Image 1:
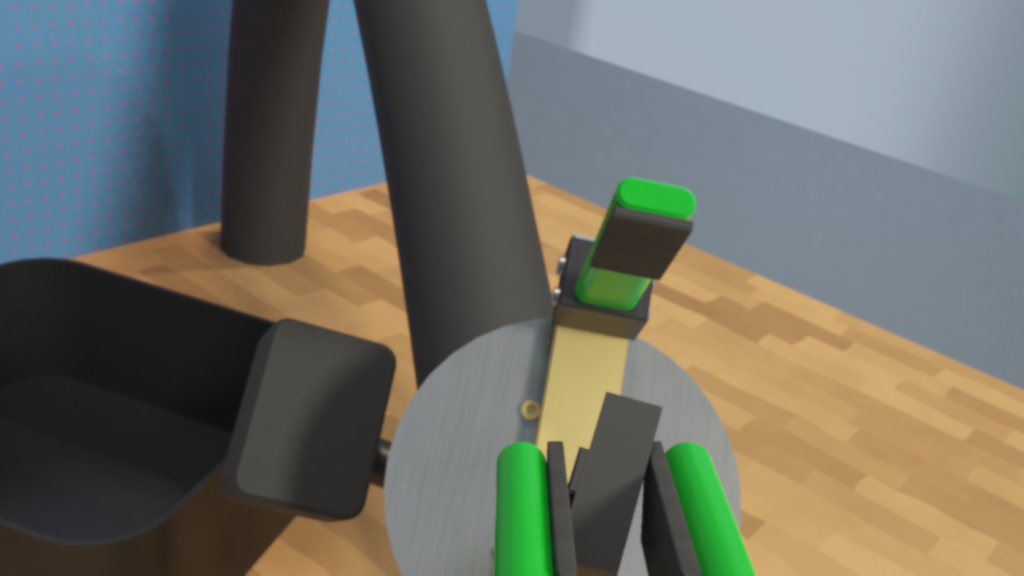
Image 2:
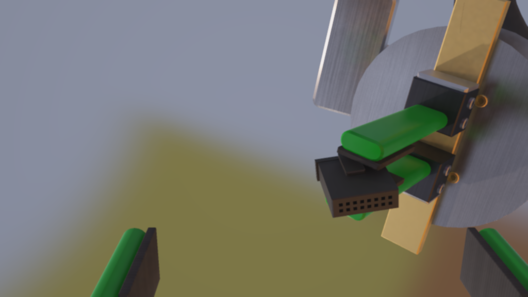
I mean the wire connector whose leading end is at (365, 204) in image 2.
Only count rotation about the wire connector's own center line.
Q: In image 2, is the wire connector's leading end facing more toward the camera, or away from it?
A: toward
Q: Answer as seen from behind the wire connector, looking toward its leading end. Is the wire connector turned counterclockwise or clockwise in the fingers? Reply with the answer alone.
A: clockwise
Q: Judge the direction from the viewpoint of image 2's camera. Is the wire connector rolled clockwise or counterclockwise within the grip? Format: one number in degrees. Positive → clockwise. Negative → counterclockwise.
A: -18
